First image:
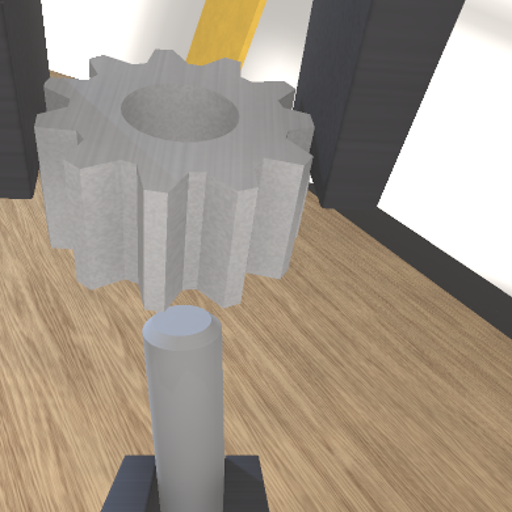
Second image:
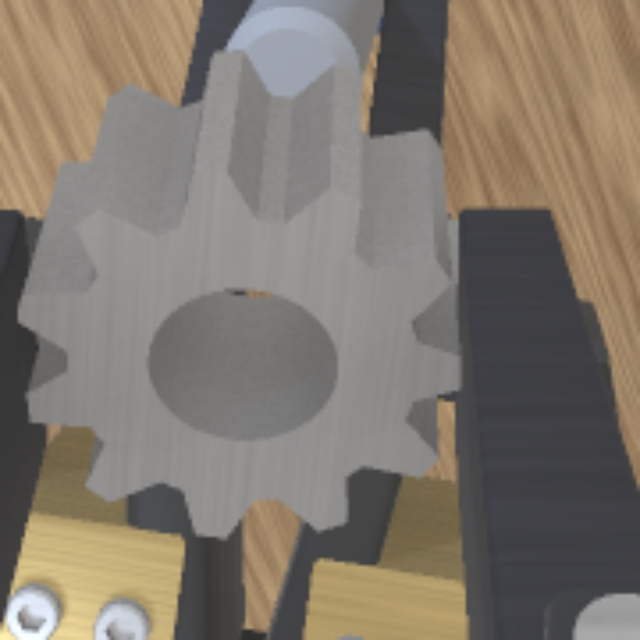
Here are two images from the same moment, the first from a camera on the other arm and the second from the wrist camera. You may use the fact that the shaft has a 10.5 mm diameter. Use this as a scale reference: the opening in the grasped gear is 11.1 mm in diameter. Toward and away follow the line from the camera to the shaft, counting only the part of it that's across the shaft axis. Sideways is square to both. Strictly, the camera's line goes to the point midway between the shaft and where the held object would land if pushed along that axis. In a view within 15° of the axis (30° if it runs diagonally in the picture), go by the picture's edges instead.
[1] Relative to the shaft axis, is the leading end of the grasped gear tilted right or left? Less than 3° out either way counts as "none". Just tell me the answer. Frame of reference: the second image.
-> left
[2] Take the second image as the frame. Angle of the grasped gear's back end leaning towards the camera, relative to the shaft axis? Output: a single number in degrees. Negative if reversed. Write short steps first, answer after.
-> Leading end at (257, 228)
10 mm back along its center line: (247, 327)
If it were straight, that would be at (232, 289)
The difference has a component of 31.7 px away from the camera
At about 15.57 px/mm, that's 31.7 / 15.57 = 2.0 mm
Its back end leans asin(2.0 / 10) = 12° that way, so its leading end points towards the camera
=> -12
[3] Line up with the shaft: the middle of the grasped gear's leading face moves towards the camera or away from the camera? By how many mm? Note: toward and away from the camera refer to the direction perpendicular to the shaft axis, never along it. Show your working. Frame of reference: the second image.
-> The second image: leading end at (257, 228), shaft at (288, 79)
The first image: leading end at (175, 225), shaft at (181, 319)
Let g be the gap along the axis, d the offset away from the second image's camera, and s the offset to the right in the second image
s ≈ 2.1 mm
In the second image it looks 9.7 mm out along the axis: 0.31 g + 0.95 d - 0.03 s = 9.7
In the first image it looks 10.4 mm out along the axis: 0.85 g - 0.48 d - 0.2 s = 10.4
Solving: g = 15.6 mm, d = 5.2 mm
=> towards, 5.2 mm
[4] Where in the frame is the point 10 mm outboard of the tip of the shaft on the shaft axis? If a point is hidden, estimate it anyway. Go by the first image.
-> (177, 250)
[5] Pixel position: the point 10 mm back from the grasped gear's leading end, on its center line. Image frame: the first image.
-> (179, 144)
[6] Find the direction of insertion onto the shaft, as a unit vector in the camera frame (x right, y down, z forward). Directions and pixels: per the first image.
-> [0.00, 0.84, 0.54]
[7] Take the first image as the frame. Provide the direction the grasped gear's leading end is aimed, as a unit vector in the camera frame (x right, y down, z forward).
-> [-0.11, 0.68, 0.73]
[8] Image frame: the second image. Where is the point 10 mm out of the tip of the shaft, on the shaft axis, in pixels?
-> (269, 120)
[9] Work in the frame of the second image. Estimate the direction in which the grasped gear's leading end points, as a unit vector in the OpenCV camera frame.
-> [0.01, -0.42, 0.91]
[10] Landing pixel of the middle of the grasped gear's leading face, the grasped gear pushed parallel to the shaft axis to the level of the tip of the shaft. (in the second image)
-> (287, 152)
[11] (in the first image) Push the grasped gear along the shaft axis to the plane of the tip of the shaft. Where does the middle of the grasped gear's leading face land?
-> (183, 343)
